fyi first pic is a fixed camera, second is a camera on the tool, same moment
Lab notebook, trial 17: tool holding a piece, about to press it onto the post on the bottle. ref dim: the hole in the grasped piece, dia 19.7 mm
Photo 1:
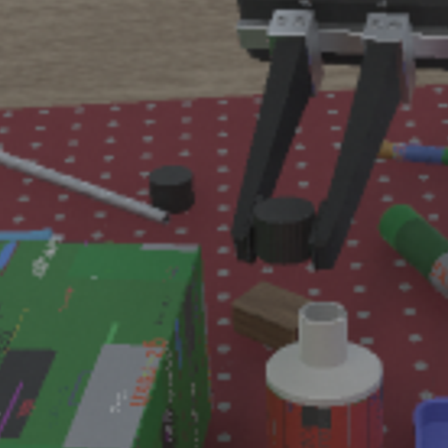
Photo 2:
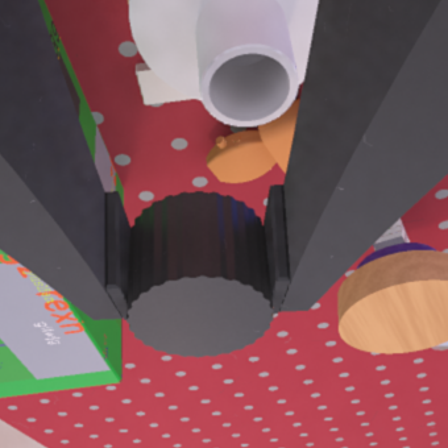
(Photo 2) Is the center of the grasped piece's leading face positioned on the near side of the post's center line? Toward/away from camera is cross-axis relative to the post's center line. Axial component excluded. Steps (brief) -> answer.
Photo 2: leading end at [197, 237], post at [249, 88]
Photo 1: leading end at [286, 250], post at [322, 312]
Let g be the gap along the axis, d the offset away from photo 2's camera, and s the offset to the right in photo 2
s ≈ -12.1 mm
In photo 2 it looks 23.3 mm out along the axis: 0.61 g + 0.79 d + 0.06 s = 23.3
In photo 1 it looks 22.8 mm out along the axis: 0.89 g - 0.46 d - 0.09 s = 22.8
Solving: g = 28.7 mm, d = 8.3 mm
Answer: no
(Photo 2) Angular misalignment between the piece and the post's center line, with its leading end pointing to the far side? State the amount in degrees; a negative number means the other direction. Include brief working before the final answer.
If it were straight, the piece would be seen about 49° from end-on
It's seen about 50° from end-on
Its tail end leans 50 - 49 = 1° to the far side, so its leading end points to the near side
Answer: -1
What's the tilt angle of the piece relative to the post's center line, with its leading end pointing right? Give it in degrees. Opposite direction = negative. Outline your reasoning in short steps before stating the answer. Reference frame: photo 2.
Leading end at [197, 237]
10 mm back along its center line: [199, 284]
If it were straight, that would be at [200, 282]
The difference has a component of 1.4 px left
At about 6.0 px/mm, that's 1.4 / 6.0 = 0.2 mm
Its tail end leans asin(0.2 / 10) = 1° that way, so its leading end points right
Answer: 1
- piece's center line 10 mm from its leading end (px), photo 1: [285, 226]
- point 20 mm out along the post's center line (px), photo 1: [322, 265]
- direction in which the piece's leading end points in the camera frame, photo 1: [0.06, 0.96, 0.27]
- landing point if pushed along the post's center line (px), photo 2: [191, 129]
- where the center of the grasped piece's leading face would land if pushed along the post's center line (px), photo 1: [288, 319]
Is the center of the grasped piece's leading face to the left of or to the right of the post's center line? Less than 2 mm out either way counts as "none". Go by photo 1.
left
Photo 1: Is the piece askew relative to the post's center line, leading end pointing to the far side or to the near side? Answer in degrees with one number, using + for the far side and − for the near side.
1
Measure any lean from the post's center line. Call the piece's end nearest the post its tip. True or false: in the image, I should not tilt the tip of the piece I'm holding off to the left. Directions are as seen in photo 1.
False
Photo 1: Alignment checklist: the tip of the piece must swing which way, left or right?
left
